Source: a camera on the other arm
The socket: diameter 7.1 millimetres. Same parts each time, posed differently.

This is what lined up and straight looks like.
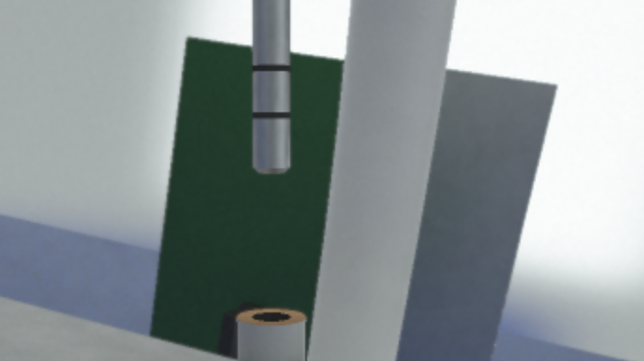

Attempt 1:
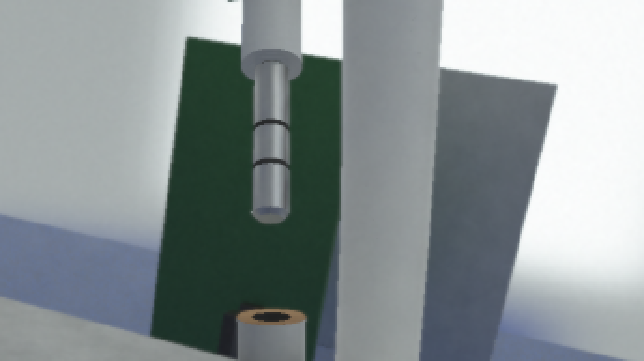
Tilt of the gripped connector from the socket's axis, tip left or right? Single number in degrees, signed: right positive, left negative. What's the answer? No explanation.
0
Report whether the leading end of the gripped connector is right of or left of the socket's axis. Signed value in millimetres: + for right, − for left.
0
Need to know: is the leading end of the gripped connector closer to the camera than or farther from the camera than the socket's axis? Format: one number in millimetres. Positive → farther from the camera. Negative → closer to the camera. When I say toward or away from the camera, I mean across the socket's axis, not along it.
-1
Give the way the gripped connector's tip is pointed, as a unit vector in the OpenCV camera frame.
[-0.01, 0.96, -0.26]

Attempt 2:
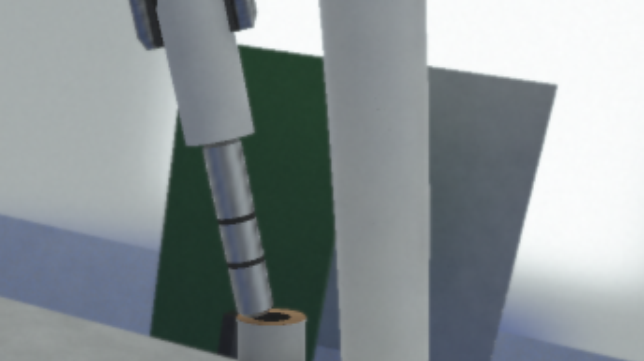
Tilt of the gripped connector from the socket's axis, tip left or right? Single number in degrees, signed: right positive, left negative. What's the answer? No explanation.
+11
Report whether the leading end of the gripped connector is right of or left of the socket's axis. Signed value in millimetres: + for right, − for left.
-3
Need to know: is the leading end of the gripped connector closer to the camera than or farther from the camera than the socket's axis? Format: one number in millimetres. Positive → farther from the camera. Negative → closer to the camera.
-5
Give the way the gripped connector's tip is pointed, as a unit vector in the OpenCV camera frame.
[0.19, 0.93, 0.31]

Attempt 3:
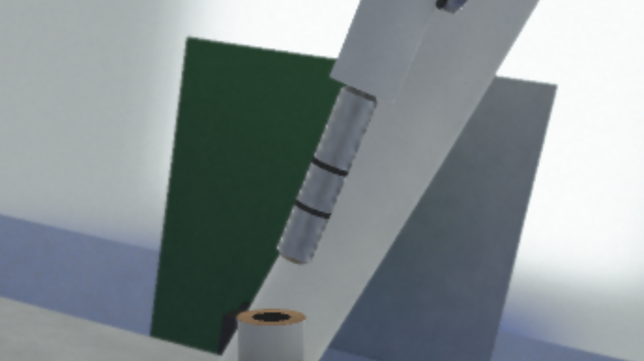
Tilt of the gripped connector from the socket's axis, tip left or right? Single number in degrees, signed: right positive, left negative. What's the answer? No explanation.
-21
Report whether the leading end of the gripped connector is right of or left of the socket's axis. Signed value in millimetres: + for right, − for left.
+4
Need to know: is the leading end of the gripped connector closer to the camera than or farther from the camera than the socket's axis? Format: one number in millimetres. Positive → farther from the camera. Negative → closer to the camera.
-4
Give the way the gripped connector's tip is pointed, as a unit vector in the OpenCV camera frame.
[-0.36, 0.87, 0.33]
